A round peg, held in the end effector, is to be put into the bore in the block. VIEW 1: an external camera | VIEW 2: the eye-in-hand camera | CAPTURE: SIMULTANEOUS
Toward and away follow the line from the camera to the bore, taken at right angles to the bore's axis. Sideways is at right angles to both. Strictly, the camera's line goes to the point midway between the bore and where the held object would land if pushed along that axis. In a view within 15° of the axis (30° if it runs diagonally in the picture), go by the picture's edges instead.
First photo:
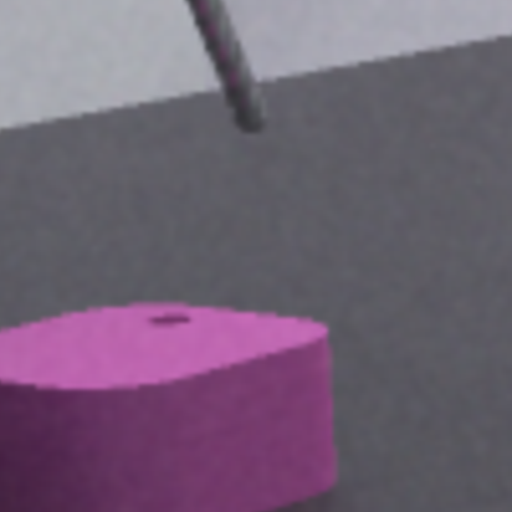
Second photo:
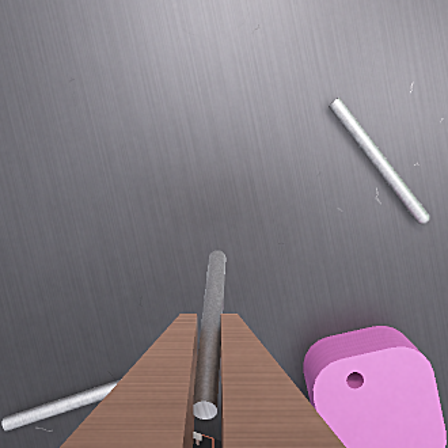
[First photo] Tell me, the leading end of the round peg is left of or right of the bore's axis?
Right
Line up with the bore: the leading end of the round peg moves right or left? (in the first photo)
Left
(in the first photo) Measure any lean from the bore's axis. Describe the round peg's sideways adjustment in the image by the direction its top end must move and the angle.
Right, 18°
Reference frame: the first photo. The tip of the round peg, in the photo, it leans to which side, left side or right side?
right
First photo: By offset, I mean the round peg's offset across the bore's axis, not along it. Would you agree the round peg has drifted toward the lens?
No
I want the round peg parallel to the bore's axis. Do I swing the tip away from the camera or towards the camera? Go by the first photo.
Towards
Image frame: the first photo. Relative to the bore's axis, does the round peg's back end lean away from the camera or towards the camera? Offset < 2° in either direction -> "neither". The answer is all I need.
Towards
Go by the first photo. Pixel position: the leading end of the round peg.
(257, 131)
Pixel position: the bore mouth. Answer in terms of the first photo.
(169, 320)
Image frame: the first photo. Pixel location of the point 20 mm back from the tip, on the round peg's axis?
(207, 7)
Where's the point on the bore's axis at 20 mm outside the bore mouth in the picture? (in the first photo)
(161, 165)
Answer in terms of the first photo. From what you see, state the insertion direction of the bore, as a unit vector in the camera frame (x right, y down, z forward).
[0.05, 0.99, 0.12]
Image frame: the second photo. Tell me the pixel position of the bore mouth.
(355, 380)
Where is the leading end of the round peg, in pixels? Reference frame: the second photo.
(217, 254)
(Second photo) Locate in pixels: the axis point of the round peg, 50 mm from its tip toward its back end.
(206, 389)
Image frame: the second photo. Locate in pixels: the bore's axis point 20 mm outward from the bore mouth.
(374, 413)
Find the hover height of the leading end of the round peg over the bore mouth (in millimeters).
14.7 mm
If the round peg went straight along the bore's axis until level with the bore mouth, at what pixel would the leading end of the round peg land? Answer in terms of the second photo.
(217, 244)
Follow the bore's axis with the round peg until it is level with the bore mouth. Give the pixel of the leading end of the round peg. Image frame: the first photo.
(263, 231)
